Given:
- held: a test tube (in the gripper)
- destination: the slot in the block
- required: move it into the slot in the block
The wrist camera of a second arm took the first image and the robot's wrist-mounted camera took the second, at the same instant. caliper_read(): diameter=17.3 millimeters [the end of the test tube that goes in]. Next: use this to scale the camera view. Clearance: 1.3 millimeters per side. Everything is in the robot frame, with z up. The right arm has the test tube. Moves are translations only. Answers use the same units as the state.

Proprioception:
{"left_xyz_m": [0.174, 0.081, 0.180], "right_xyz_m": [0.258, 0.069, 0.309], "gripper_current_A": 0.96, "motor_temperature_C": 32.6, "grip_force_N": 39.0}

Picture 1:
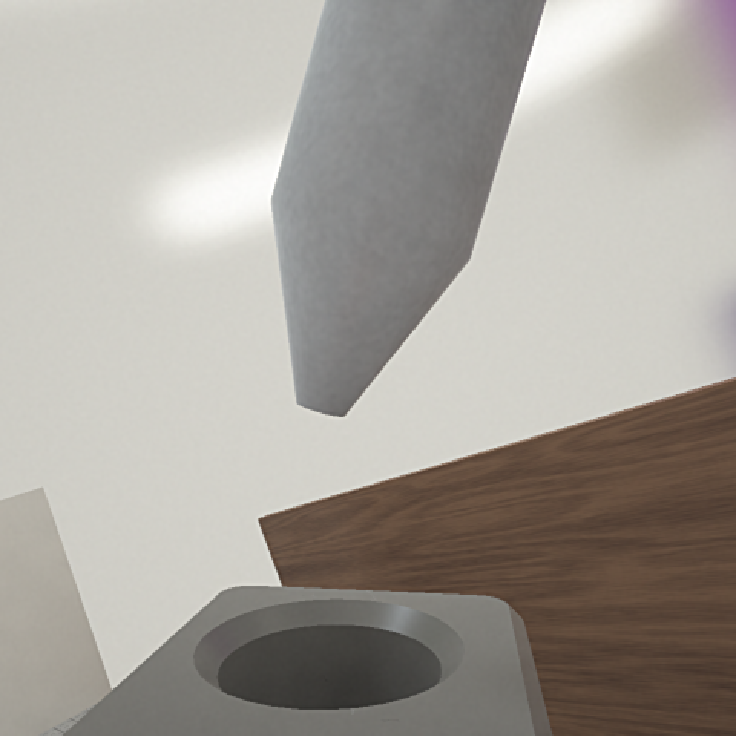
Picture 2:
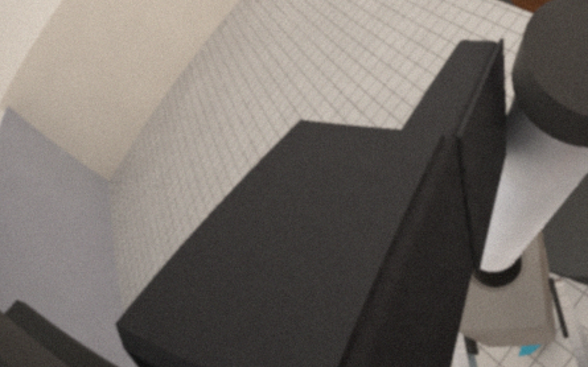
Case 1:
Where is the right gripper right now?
[0.258, 0.069, 0.309]
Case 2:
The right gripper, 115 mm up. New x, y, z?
[0.258, 0.069, 0.424]
